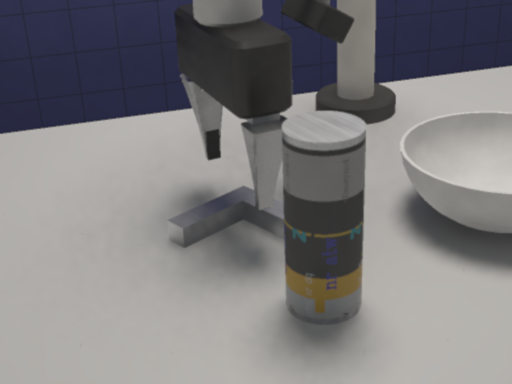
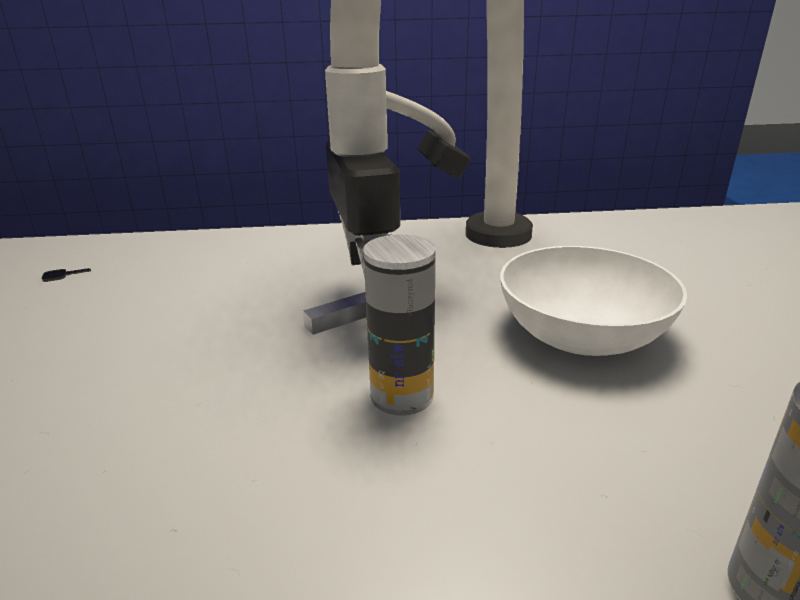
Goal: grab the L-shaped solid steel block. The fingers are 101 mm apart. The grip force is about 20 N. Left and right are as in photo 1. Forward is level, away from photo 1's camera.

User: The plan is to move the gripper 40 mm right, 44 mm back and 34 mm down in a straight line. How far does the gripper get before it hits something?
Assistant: About 41 mm
